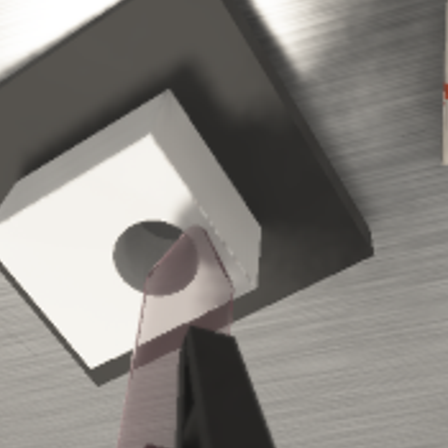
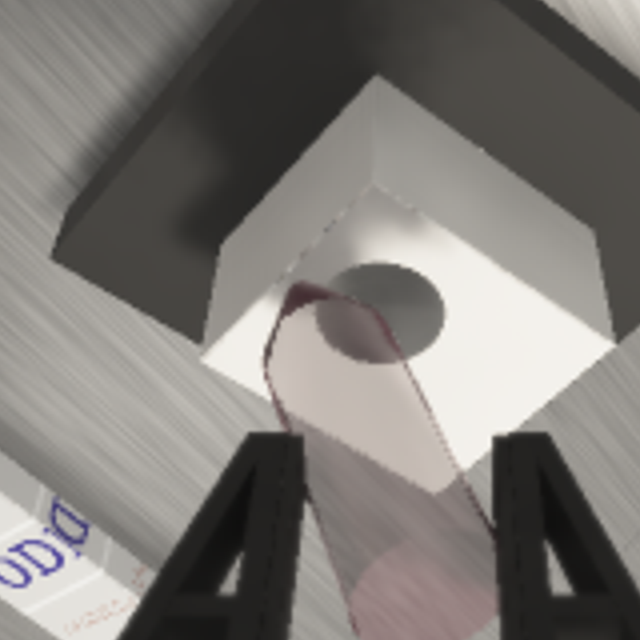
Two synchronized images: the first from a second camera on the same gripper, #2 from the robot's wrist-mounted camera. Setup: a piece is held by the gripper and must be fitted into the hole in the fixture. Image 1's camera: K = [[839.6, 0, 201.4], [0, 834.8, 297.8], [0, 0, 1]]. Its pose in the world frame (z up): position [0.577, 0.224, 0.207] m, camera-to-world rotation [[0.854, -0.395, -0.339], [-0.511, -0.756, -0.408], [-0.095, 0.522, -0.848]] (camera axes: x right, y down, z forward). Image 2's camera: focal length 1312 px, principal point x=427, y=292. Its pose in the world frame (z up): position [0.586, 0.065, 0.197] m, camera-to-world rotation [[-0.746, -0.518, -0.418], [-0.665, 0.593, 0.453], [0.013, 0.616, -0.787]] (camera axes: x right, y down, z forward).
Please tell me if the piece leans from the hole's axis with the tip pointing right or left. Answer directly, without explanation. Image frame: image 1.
left
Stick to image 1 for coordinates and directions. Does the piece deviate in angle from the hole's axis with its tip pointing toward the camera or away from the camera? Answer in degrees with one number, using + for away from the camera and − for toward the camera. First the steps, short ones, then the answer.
Tip at x=196, y=232
50 mm back along its center line: x=171, y=433
If it were straight, that would be at x=165, y=371
The difference has a component of 66.7 px away from the camera
At about 4.6 px/mm, that's 66.7 / 4.6 = 14.5 mm
Its tail end leans asin(14.5 / 50) = 17° that way, so its tip points toward the camera
Final answer: -17
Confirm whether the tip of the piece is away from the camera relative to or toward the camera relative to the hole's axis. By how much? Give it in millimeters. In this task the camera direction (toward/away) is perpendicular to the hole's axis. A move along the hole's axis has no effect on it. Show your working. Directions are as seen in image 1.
Image 1: tip at x=196, y=232, hole at x=155, y=259
Image 2: tip at x=301, y=293, hole at x=380, y=314
Let g be the gap along the axis, d the offset away from image 1's camera, and s the offset to the right in image 1
s ≈ 7.1 mm
In image 1 it looks -7.9 mm out along the axis: 0.5 g + 0.86 d - 0.03 s = -7.9
In image 2 it looks -2.7 mm out along the axis: 0.63 g - 0.08 d - 0.77 s = -2.7
Solving: g = 3.0 mm, d = -10.7 mm
Final answer: 10.7 mm toward
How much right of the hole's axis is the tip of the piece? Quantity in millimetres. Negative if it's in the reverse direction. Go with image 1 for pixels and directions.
7.1
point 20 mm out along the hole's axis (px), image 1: x=141, y=306
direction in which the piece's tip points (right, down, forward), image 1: [0.08, -0.75, 0.65]
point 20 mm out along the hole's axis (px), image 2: x=378, y=407
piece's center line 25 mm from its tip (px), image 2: x=344, y=393
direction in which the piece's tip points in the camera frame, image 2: [-0.30, -0.51, 0.81]
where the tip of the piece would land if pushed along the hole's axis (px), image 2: x=303, y=280
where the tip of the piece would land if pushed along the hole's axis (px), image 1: x=197, y=226
